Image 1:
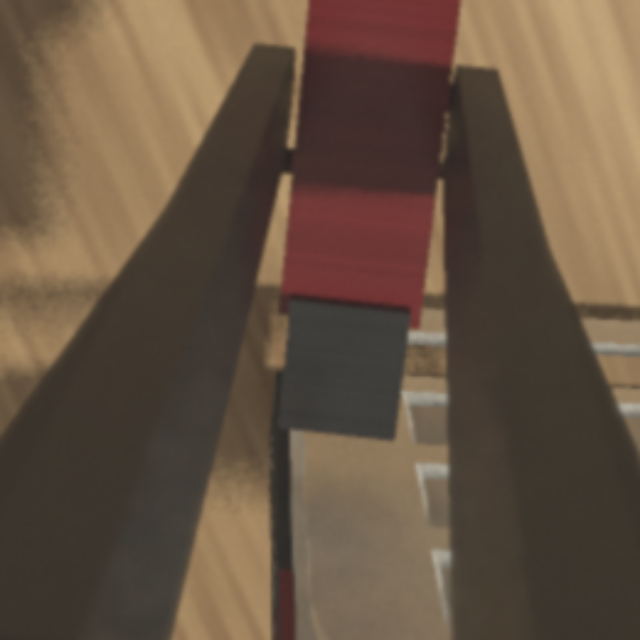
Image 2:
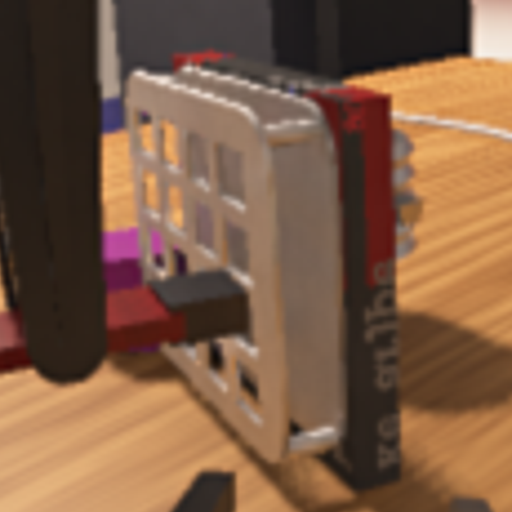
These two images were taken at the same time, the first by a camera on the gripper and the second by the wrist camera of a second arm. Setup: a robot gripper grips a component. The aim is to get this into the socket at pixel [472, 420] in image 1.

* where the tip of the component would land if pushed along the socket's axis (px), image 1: [333, 465]

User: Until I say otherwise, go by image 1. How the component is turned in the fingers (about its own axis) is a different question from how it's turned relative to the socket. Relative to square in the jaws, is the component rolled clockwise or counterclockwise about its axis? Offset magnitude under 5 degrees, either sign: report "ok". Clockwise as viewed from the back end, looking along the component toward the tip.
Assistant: ok
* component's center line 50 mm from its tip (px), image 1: [380, 37]
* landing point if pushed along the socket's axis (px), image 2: [268, 293]
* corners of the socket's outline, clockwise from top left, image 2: [226, 288], [251, 307], [254, 354], [230, 333]
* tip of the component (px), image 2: [236, 299]
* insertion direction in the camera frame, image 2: [0.91, -0.23, 0.36]

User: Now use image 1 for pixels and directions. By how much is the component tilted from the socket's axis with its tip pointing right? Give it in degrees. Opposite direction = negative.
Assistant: 0
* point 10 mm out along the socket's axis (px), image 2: [200, 329]
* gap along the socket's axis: 7.4 mm

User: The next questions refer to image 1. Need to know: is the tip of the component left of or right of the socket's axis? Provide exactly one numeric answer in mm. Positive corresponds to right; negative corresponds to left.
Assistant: -17.6

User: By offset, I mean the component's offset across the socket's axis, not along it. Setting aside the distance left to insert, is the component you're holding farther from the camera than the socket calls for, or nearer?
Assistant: Nearer

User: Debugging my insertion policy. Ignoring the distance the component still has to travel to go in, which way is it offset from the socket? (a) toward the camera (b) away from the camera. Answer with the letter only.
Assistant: a

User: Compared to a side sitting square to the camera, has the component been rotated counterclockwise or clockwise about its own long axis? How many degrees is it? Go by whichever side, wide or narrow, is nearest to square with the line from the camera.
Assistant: 0 degrees
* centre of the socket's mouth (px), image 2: [240, 321]

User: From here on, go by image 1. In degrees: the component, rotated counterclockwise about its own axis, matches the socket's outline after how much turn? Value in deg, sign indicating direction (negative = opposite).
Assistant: 6

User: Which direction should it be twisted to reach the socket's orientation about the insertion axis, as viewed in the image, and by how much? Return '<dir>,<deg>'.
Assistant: counterclockwise,6
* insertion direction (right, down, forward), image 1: [-0.10, 0.96, 0.26]
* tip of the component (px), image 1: [338, 414]
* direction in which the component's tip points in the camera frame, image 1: [-0.10, 0.95, 0.28]
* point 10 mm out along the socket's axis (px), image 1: [481, 355]

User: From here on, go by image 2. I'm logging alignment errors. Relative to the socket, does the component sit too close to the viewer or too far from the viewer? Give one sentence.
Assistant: It sits too close to the viewer.

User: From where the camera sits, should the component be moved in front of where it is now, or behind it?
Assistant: behind

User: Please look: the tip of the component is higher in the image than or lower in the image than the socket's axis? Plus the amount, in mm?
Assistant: higher, 4.9 mm

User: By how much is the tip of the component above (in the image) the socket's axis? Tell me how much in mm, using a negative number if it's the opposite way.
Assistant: 4.9
